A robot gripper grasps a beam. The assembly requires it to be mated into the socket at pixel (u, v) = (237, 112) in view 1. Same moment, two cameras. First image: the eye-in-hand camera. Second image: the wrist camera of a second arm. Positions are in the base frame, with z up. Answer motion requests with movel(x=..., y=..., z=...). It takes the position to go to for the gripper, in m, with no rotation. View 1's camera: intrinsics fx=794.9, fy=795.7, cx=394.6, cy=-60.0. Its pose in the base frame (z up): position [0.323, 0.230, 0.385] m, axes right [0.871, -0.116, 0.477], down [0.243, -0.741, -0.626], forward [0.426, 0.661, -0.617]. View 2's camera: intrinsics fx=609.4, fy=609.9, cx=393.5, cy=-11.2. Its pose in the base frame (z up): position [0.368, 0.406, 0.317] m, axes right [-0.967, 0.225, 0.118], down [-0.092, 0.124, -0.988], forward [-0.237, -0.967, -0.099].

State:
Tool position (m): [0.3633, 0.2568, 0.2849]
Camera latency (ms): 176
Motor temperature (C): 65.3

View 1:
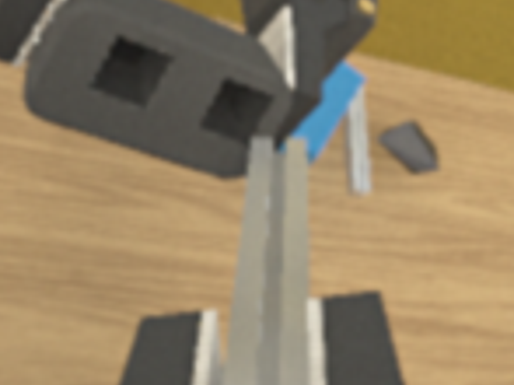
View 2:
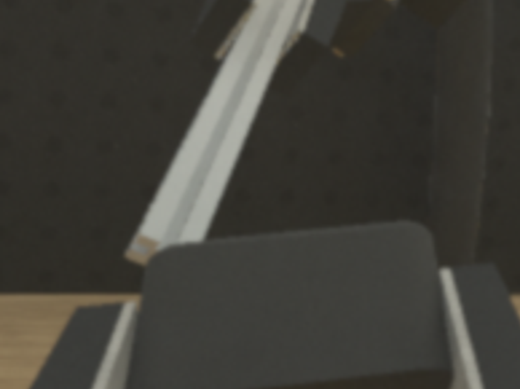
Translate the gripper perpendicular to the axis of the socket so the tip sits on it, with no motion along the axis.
movel(x=0.3538, y=0.2608, z=0.2904)
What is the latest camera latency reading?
176 ms
